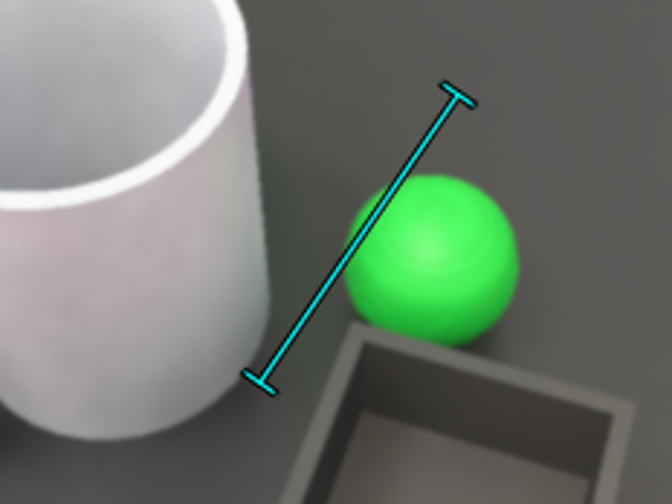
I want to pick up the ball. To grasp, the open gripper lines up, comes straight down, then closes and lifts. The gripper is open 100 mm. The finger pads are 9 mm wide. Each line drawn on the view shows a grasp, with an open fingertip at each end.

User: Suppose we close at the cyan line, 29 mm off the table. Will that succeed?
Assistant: No.
